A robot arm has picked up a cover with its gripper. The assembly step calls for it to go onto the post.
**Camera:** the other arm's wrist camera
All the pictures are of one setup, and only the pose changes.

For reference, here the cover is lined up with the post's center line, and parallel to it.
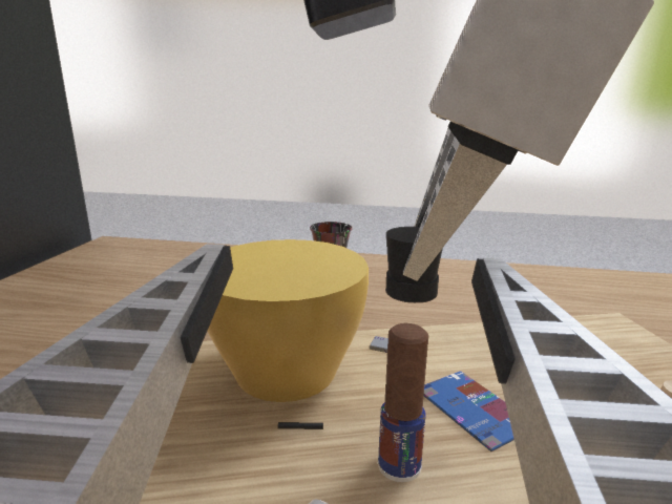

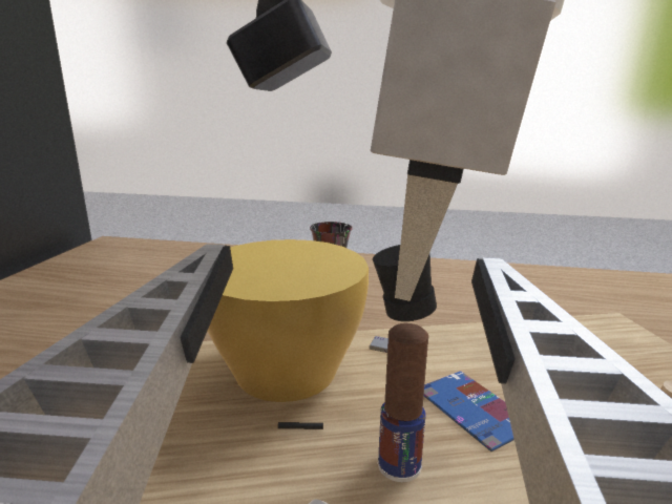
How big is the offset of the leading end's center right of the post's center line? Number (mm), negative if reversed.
1
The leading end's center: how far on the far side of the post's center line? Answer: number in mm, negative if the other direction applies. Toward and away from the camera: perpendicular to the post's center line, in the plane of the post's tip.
0

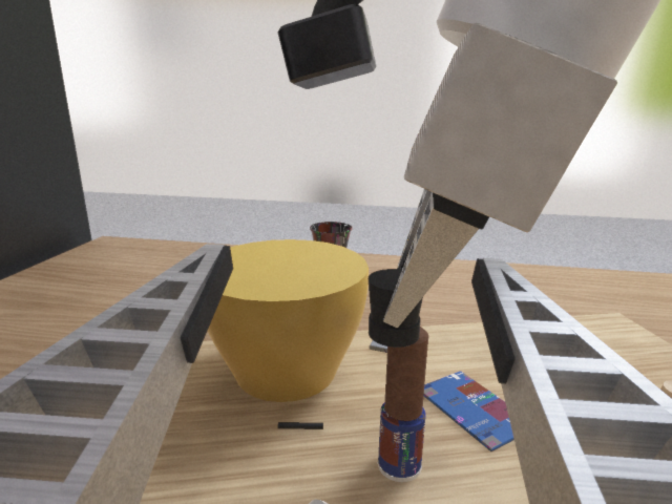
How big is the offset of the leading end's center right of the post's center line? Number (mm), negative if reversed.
-8
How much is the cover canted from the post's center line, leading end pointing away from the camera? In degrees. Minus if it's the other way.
0
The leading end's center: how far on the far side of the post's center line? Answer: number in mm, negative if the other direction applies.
-5

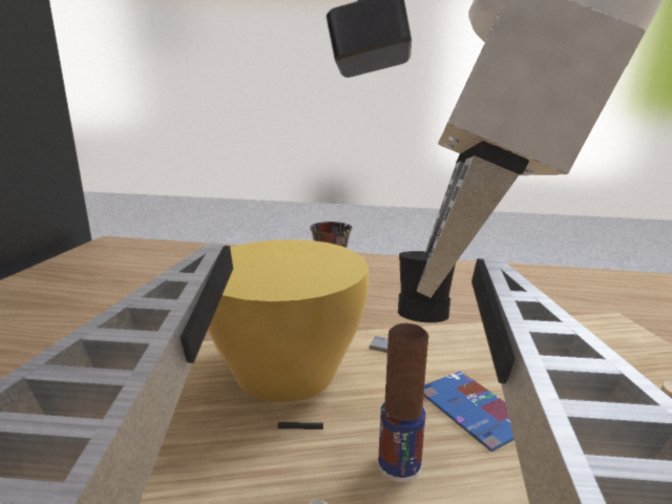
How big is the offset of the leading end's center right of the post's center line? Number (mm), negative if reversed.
7
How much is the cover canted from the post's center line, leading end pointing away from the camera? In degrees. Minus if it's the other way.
-9
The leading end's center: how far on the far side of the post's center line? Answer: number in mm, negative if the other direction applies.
0

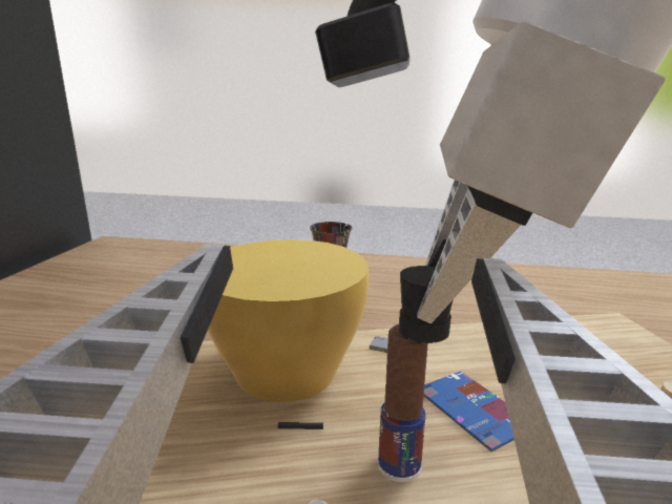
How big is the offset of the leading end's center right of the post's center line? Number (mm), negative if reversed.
8
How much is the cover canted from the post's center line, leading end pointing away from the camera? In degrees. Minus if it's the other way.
-1
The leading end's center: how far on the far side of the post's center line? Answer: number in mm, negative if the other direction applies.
0

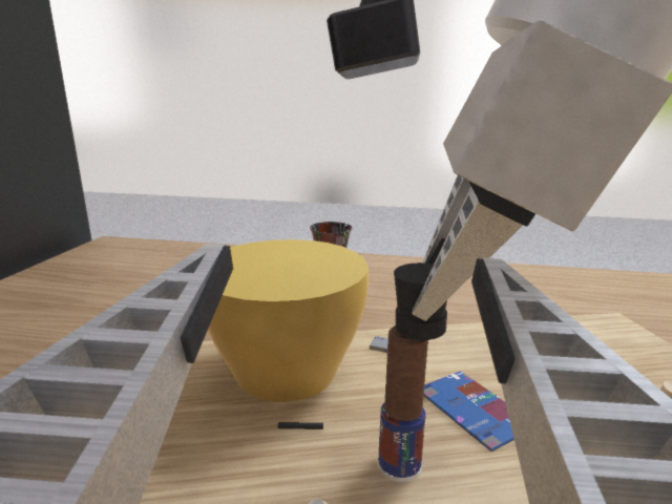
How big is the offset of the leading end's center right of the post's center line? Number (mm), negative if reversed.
6
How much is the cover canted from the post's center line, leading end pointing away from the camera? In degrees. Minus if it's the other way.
1

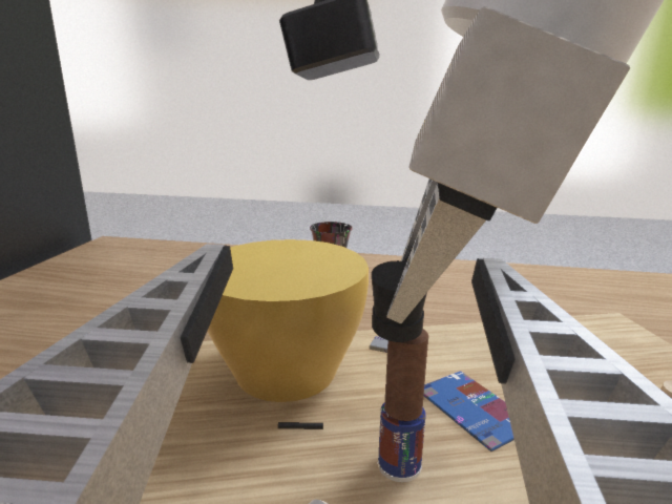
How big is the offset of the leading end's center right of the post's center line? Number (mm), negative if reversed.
-6
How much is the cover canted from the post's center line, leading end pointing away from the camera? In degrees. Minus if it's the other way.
10
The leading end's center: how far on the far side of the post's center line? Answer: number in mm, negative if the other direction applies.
-4

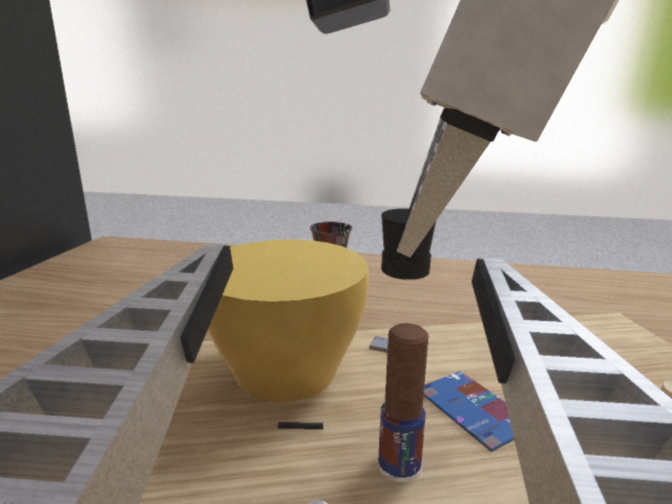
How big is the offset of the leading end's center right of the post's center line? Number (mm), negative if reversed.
-4
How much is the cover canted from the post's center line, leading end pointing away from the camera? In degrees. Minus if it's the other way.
2
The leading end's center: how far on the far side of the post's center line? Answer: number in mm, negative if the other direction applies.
18
